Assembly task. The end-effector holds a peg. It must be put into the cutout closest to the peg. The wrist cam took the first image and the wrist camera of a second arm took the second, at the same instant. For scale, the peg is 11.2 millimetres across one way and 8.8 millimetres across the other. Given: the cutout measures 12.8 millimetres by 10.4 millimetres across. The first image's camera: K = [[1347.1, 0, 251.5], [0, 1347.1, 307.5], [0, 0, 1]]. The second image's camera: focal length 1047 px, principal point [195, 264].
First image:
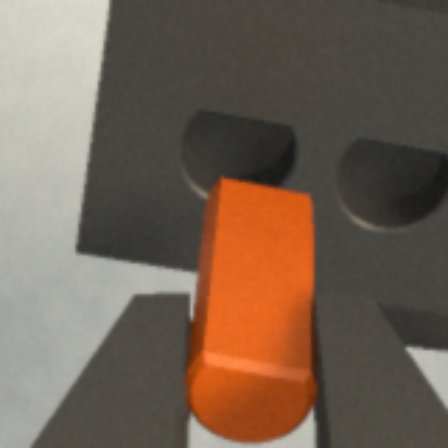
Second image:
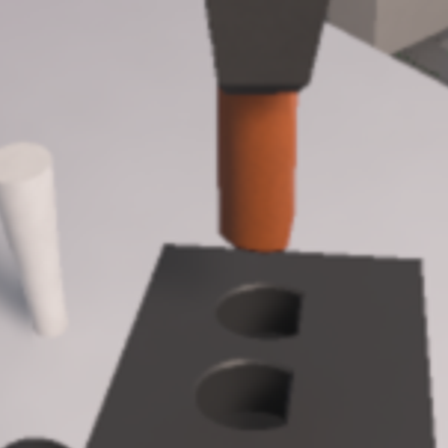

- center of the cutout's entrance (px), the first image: [237, 153]
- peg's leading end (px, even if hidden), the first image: [259, 209]
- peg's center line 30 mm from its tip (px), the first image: [250, 377]
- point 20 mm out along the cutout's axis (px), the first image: [235, 241]
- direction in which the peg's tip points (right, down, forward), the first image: [0.03, -0.54, 0.84]
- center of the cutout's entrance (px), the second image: [266, 310]
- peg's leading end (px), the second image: [264, 234]
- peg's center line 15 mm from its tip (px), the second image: [265, 115]
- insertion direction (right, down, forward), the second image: [0.01, 0.88, 0.48]
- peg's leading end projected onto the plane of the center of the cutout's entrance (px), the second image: [262, 320]
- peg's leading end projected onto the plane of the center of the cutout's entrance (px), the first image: [258, 159]
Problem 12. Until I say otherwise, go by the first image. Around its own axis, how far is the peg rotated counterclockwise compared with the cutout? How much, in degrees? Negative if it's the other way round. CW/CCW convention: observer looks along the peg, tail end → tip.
-1
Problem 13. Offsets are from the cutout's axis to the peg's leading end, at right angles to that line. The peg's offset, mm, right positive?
2.4 mm
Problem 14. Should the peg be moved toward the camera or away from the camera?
toward the camera
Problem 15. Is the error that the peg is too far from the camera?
Yes
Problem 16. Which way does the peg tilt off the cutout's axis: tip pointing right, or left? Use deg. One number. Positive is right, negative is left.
1
